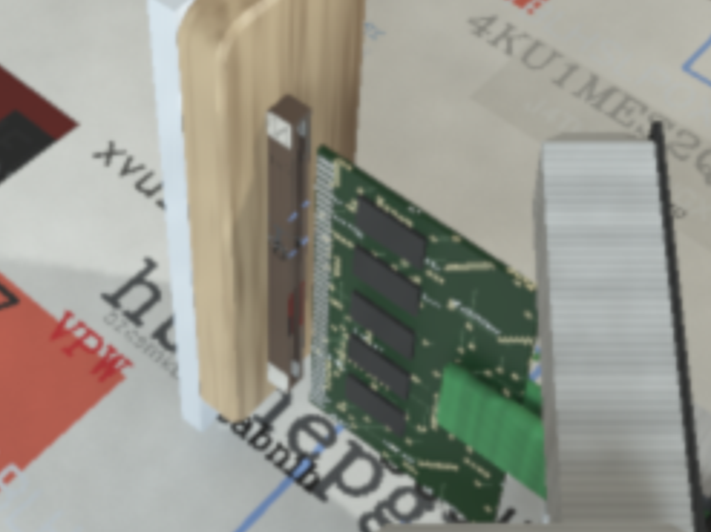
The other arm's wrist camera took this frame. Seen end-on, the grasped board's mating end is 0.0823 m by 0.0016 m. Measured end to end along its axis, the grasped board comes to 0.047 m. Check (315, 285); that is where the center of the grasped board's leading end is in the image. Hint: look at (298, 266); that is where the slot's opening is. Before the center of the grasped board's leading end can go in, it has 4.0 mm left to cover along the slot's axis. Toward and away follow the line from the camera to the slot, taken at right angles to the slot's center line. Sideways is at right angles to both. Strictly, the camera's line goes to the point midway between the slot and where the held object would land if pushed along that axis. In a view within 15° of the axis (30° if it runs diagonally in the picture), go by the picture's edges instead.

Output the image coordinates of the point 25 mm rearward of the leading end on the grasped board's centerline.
(419, 359)
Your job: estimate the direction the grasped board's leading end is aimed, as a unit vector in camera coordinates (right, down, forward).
[-0.79, -0.47, 0.39]
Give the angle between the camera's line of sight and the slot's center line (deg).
69°
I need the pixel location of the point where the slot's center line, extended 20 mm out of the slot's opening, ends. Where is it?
(381, 324)
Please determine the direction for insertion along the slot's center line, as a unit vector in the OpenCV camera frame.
[-0.79, -0.47, 0.39]
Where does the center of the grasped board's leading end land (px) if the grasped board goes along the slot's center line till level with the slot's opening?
(298, 274)
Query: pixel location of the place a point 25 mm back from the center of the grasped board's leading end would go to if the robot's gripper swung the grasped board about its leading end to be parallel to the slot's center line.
(419, 359)
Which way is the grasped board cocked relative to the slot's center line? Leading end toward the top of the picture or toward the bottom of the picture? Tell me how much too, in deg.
0°
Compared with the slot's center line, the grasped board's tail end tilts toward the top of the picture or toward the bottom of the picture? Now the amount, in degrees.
0°
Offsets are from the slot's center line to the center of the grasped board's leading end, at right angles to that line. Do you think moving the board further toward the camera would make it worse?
No
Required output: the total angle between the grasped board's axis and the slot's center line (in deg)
1°
